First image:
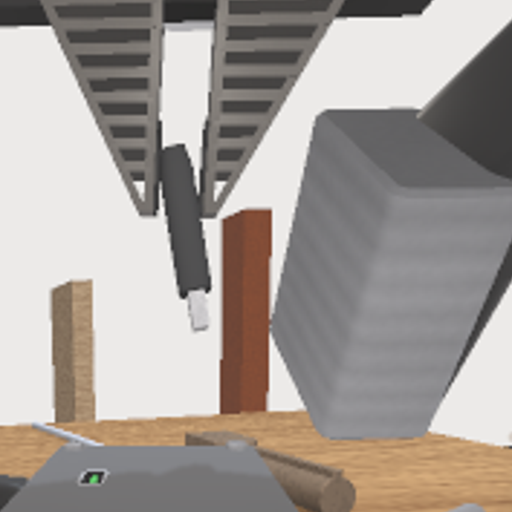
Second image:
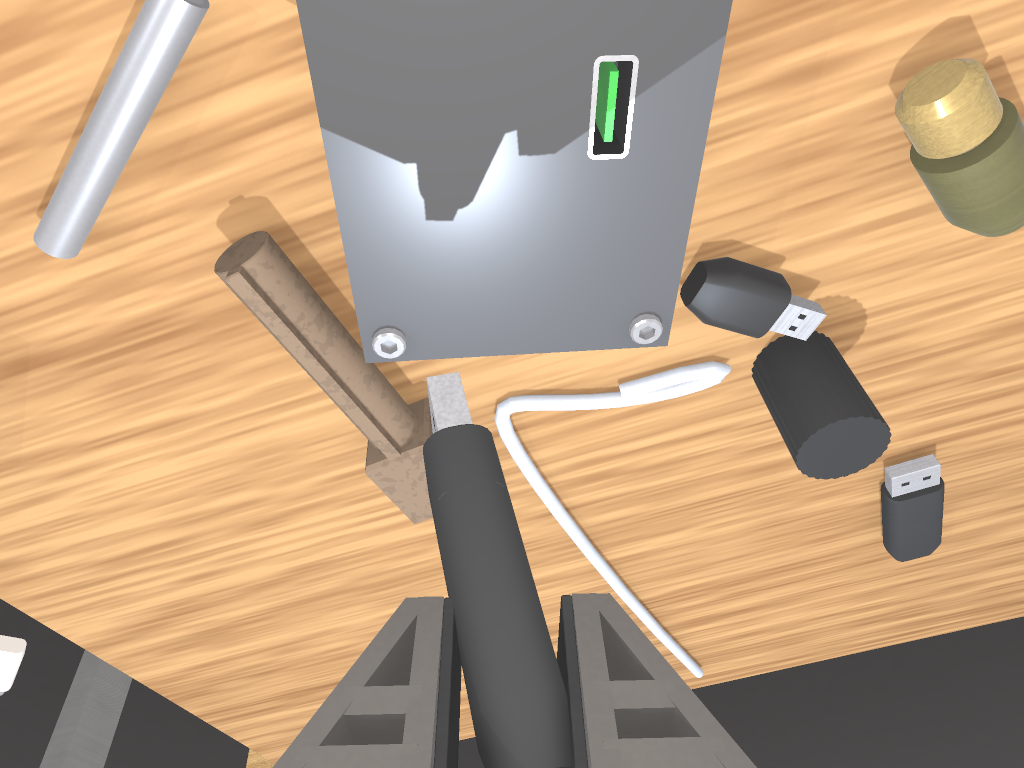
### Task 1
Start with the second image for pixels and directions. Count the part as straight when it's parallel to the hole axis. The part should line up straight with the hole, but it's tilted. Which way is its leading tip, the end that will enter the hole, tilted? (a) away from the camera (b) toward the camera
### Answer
b
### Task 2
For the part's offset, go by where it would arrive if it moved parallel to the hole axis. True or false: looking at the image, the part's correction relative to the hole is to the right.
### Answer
True
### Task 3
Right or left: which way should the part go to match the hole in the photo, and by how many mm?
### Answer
Right, 33.2 mm
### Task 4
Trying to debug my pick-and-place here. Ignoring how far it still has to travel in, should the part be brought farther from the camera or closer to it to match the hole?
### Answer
Closer
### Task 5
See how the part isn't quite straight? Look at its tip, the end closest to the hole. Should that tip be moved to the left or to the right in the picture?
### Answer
Right
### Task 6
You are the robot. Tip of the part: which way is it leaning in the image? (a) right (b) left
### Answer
b
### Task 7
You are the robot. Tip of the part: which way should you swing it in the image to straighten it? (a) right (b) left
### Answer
a
